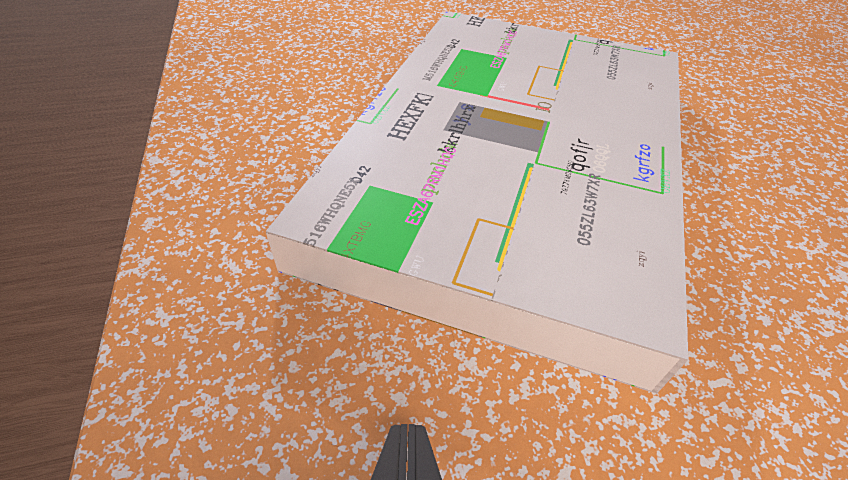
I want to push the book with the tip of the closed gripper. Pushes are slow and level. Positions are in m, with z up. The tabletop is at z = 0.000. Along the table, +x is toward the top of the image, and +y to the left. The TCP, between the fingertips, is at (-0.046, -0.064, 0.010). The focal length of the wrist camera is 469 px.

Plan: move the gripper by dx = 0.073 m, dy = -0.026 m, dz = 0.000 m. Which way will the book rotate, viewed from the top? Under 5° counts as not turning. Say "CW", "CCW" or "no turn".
no turn
